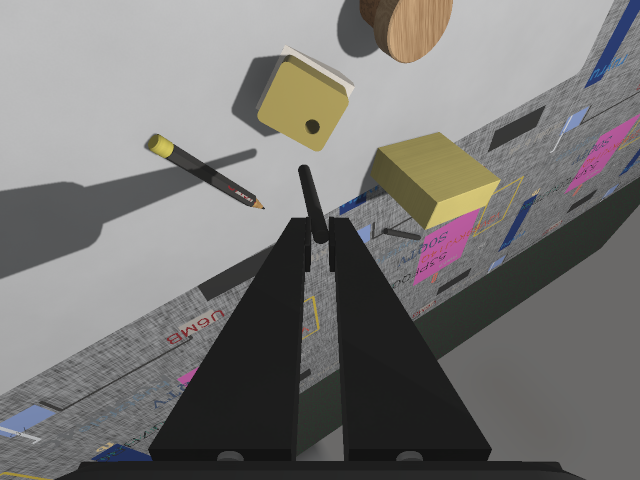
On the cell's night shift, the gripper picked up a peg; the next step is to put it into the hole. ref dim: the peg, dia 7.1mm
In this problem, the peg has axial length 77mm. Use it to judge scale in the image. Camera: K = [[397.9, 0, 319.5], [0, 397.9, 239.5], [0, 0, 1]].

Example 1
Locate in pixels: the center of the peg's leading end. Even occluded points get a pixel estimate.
x=303, y=169

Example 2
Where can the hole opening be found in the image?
x=311, y=127

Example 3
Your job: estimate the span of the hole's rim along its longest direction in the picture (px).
15 px

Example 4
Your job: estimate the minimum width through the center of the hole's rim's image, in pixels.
14 px

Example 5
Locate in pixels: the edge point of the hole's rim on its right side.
x=319, y=127

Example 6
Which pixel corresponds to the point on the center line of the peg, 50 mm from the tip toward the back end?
x=313, y=208

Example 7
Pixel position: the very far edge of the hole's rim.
x=311, y=134

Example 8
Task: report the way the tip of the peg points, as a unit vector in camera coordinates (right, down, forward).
[-0.13, -0.52, 0.84]

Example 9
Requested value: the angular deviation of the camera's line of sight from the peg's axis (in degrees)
22.2°

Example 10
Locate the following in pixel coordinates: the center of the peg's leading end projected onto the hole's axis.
x=311, y=128

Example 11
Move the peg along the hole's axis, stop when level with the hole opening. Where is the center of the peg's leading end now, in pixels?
x=304, y=168

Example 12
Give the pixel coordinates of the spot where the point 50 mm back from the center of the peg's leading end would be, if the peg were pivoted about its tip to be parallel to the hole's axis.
x=300, y=208

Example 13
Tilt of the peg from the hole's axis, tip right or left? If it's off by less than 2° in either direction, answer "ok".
Left

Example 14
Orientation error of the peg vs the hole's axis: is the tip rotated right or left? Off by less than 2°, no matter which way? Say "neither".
Left

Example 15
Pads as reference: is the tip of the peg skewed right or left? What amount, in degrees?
Left, 7.5°

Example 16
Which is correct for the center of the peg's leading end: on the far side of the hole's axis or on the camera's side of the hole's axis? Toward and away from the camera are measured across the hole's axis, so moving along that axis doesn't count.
Far side

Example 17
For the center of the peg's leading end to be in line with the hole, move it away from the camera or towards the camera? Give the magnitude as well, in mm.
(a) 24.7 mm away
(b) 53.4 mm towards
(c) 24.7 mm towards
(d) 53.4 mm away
c
